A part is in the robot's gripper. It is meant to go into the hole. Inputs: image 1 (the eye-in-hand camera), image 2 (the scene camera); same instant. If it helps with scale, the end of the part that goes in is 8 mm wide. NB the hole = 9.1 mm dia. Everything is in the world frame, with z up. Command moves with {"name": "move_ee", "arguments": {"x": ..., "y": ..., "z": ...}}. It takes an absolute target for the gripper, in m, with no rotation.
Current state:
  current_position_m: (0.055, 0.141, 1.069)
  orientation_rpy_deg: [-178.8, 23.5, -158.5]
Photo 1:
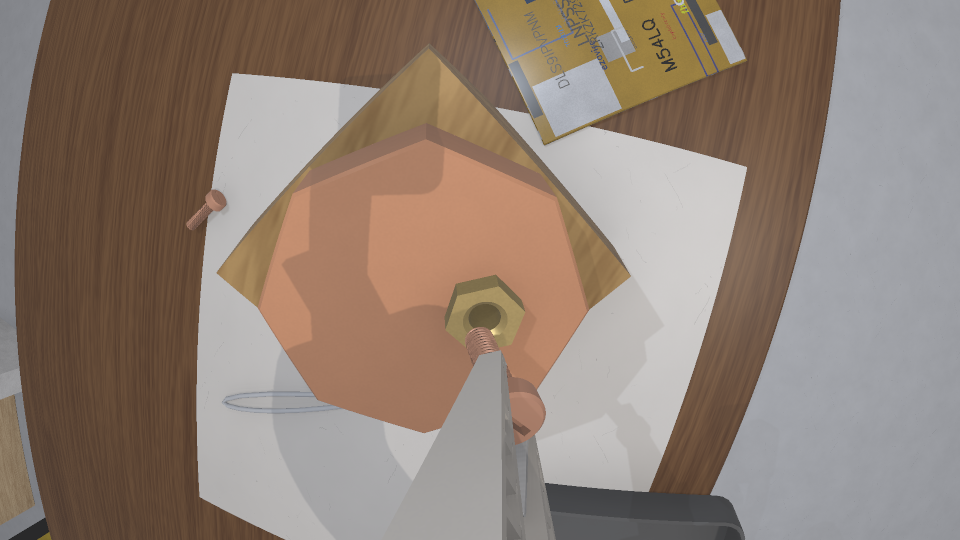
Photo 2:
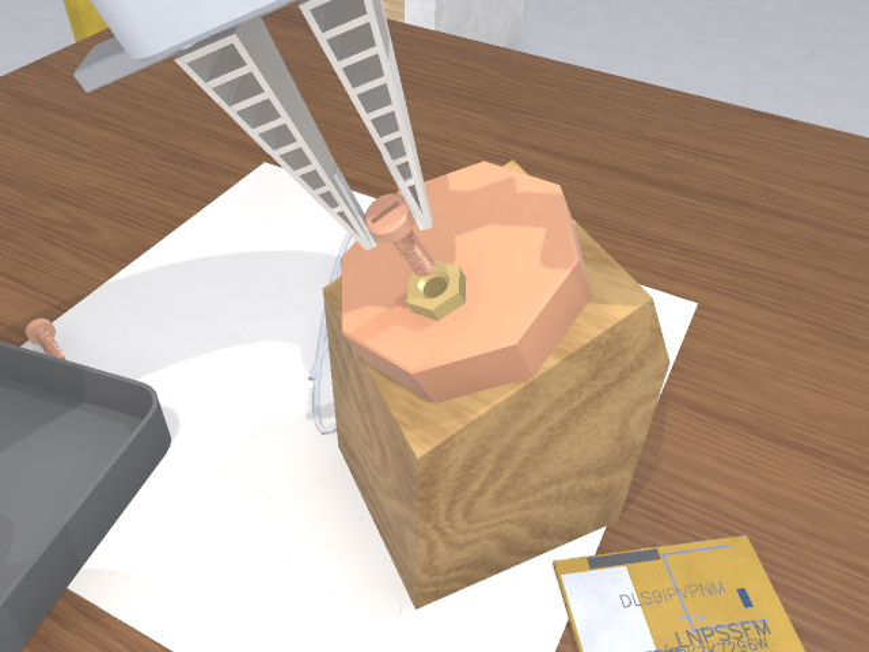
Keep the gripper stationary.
{"name": "move_ee", "arguments": {"x": 0.055, "y": 0.141, "z": 1.069}}
